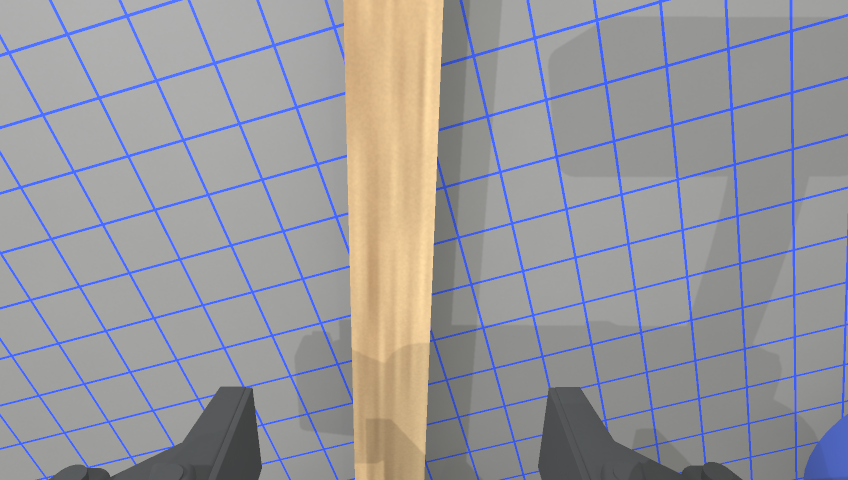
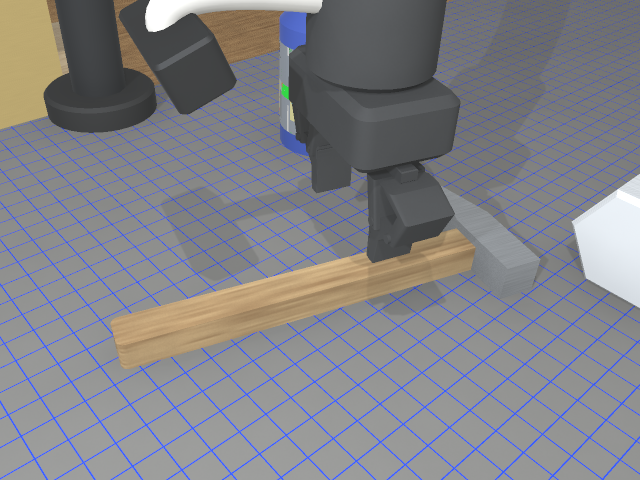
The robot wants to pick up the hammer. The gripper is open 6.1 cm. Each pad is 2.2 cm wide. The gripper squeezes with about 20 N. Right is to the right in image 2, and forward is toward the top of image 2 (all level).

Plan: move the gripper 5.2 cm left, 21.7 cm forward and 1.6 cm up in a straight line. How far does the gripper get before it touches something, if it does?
About 9.7 cm
